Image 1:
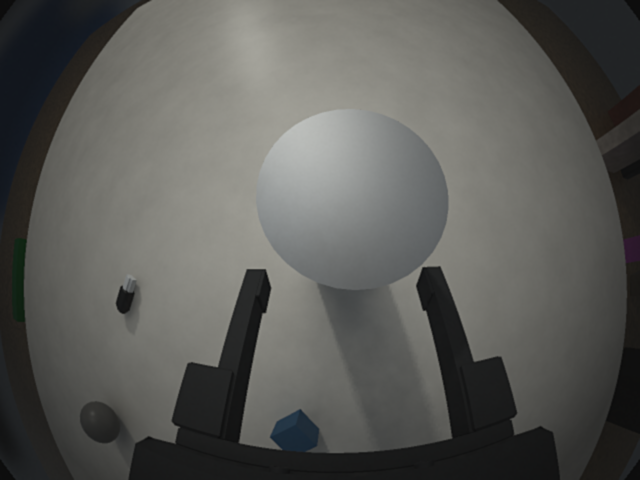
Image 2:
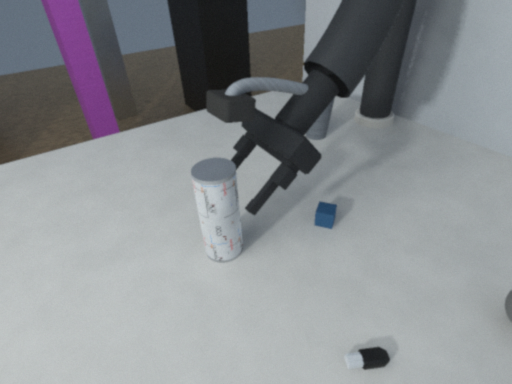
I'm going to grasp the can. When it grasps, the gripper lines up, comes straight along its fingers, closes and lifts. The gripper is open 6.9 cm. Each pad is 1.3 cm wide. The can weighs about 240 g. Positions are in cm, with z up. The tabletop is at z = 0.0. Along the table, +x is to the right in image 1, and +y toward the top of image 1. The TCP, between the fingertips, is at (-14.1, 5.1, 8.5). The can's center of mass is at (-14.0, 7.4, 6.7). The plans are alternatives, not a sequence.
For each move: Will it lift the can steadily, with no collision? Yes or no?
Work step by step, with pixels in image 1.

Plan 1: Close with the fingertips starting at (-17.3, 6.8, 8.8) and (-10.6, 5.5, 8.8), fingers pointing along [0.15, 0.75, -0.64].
Open fingertips: (271, 239) and (421, 267)
Their height above the table: 8.8 cm
Way in: clear.
The fingers overlap it by 2.4 cm from their tips.
Width at the pads: 4.9 cm
Once gripped, the pads press on it about 15° from head-on.
Weight: about 240 g
Center of mass: (344, 235)
The pads can hold that.
Answer: Yes

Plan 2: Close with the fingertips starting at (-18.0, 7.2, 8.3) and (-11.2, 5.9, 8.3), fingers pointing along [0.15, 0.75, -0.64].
Open fingertips: (261, 234) and (404, 260)
Their height above the table: 8.3 cm
Way in: clear.
The fingers overlap it by 2.8 cm from their tips.
Width at the pads: 5.0 cm
Once gripped, the pads press on it about 15° from head-on.
Weight: about 240 g
Center of mass: (344, 235)
The pads can hold that.
Answer: Yes

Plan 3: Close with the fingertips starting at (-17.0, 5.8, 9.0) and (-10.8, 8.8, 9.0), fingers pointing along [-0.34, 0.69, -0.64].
Open fingertips: (277, 262) and (413, 195)
Their height above the table: 9.0 cm
Way in: clear.
The fingers overlap it by 3.9 cm from their tips.
Width at the pads: 5.2 cm
Once gripped, the pads press on it head-on.
Weight: about 240 g
Center of mass: (344, 235)
The pads can hold that.
Answer: Yes

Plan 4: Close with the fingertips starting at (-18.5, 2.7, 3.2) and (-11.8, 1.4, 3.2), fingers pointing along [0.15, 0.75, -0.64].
Open fingertips: (274, 314) and (375, 333)
Their height above the table: 3.2 cm
Way in: clear.
Between the pads: nothing. They close 3.1 cm short of it.
Answer: No

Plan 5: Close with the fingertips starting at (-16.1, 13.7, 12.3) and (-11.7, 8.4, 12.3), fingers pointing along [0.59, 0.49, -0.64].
Open fingertips: (293, 67) and (418, 171)
Their height above the table: 12.3 cm
Way in: a finger hits the can at (380, 203).
Answer: No
